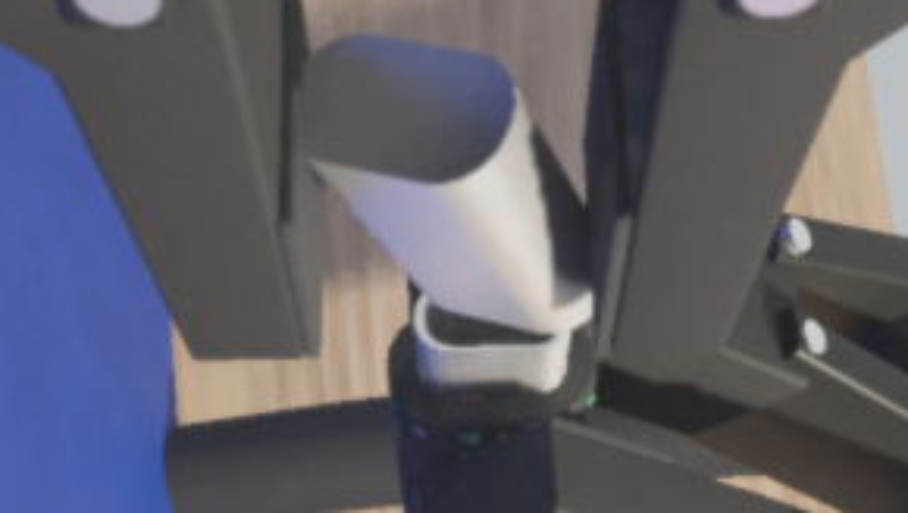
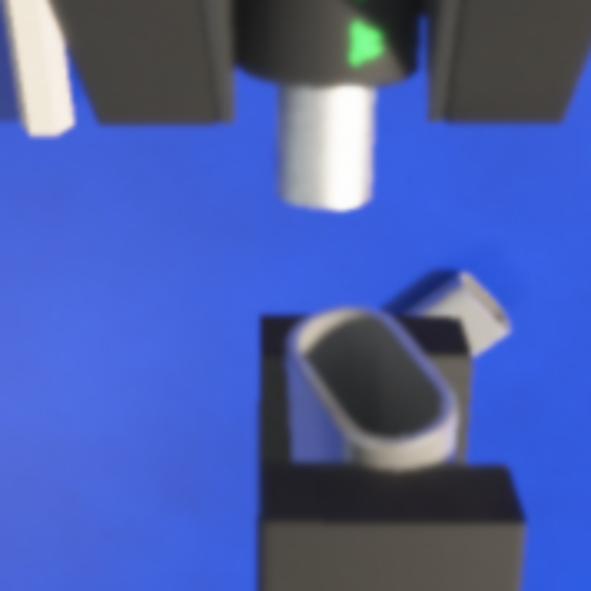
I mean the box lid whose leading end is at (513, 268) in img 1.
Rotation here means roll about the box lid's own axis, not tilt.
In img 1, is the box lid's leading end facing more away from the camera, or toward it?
away
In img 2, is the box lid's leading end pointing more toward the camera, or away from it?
toward
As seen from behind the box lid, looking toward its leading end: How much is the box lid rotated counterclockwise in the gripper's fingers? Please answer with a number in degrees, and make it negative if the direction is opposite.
-23.7
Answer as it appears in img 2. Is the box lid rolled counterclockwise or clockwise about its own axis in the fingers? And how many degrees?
23.7° counterclockwise
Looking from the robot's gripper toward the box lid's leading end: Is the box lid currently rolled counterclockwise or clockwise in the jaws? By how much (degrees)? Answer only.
23.7° clockwise
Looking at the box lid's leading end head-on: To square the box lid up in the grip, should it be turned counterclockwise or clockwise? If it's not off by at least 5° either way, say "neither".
clockwise
